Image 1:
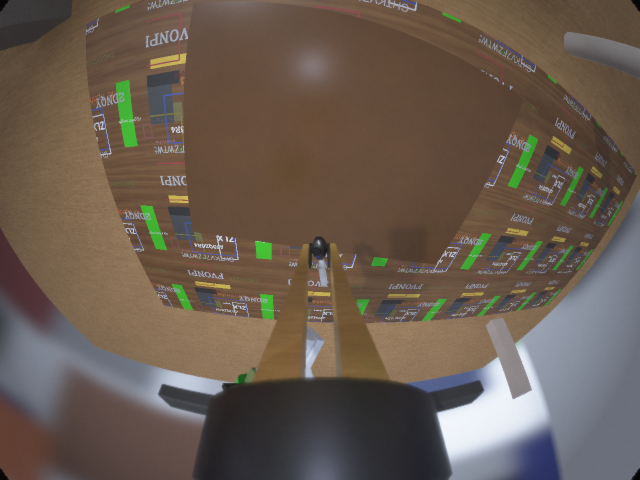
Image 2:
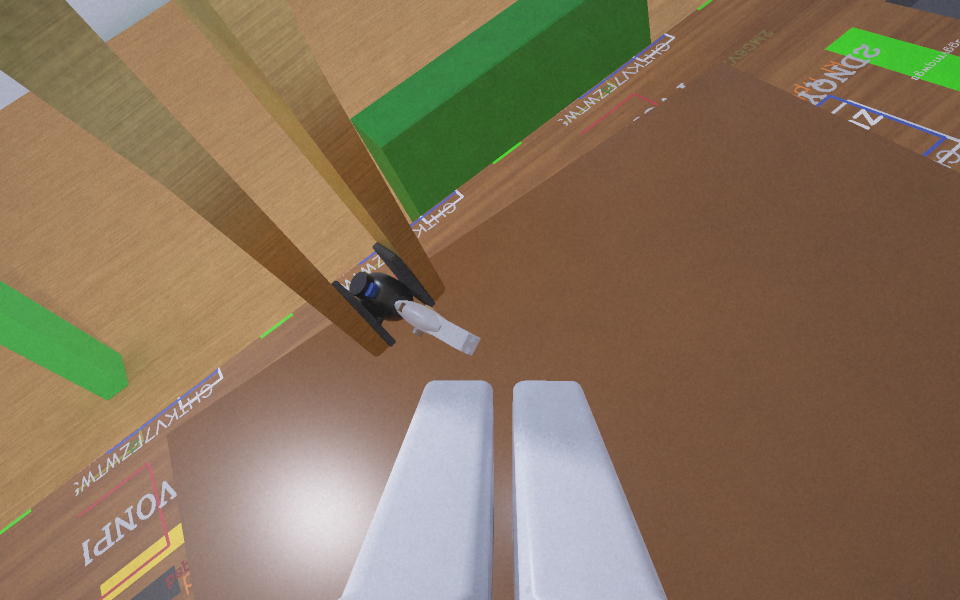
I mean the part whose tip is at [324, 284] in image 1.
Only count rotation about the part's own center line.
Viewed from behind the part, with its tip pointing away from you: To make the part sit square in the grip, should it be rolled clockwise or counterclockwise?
counterclockwise
